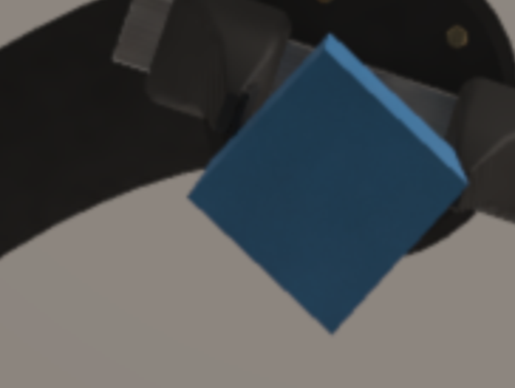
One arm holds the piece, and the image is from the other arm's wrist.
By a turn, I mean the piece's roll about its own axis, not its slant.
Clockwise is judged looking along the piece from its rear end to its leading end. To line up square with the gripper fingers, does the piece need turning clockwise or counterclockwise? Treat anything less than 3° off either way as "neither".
clockwise
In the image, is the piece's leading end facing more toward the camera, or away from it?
toward
